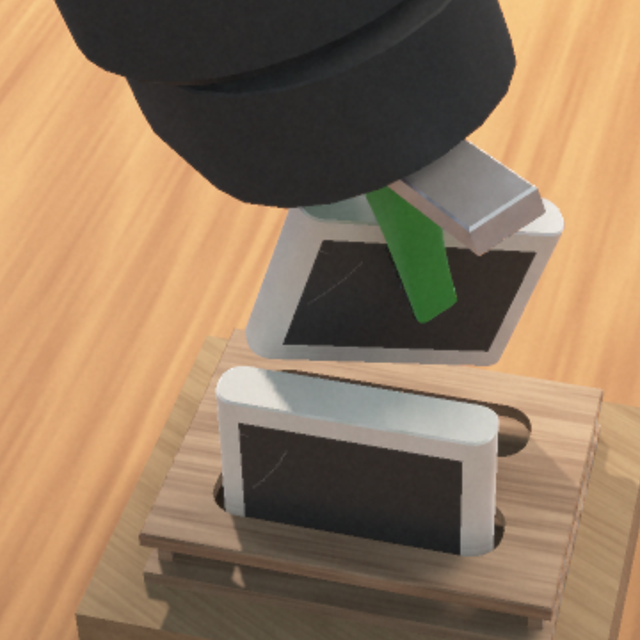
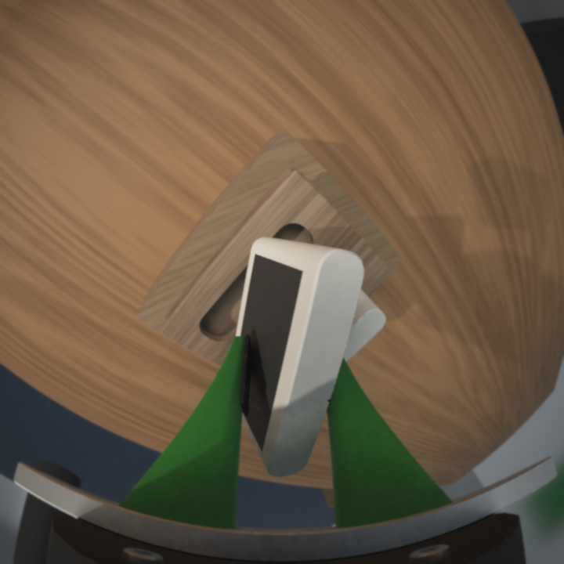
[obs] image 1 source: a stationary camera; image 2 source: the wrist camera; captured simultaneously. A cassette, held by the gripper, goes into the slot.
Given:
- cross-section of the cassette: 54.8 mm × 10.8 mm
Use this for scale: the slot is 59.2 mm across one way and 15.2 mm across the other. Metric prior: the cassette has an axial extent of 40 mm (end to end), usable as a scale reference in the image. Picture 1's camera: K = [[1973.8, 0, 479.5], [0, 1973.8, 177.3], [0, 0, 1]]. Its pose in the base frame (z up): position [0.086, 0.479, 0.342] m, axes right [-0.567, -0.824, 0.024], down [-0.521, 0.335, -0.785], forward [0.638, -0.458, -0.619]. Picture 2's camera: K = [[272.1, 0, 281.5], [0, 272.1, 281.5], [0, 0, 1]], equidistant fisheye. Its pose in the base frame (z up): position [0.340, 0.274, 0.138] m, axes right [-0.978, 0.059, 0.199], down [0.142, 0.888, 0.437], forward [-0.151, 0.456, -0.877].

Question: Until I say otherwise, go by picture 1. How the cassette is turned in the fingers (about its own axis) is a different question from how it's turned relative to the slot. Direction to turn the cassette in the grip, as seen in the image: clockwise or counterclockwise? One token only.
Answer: counterclockwise

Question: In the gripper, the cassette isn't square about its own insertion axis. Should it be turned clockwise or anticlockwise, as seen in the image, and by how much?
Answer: anticlockwise, 13.1°

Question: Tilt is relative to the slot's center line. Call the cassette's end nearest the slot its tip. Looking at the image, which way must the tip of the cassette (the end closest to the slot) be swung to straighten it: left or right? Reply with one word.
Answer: right

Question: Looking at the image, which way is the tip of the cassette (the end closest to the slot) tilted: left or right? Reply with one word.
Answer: left

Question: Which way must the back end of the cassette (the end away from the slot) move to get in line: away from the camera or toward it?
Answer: Away from the camera

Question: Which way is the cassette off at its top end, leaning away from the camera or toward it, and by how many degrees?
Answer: Toward the camera, 4.3°

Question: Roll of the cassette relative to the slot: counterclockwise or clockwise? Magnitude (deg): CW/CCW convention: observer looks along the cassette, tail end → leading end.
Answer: 26.7 degrees counterclockwise

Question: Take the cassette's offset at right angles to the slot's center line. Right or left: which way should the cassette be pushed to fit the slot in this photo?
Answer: It should be pushed to the right.

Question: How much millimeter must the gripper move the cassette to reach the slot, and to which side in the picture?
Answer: 3 mm to the right

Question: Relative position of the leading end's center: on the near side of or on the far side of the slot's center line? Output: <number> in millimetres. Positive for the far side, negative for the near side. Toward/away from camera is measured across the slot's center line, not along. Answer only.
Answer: 1
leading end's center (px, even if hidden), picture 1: (375, 343)
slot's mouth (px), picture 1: (391, 412)
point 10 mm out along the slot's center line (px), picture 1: (391, 377)
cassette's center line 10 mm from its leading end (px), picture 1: (389, 311)
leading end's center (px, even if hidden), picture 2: (253, 322)
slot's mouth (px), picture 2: (253, 287)
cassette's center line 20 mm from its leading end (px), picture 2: (276, 347)
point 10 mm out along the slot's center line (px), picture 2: (256, 300)
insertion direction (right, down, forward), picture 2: [-0.20, -0.44, 0.88]
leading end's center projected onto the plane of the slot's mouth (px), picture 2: (248, 293)
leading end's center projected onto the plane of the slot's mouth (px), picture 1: (376, 410)
